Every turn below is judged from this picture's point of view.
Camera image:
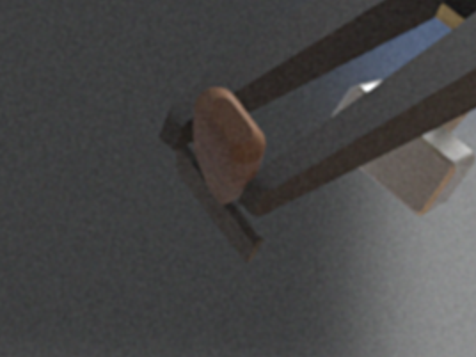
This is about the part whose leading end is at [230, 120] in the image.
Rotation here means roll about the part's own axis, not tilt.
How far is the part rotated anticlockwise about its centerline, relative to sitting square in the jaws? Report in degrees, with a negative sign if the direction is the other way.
-11
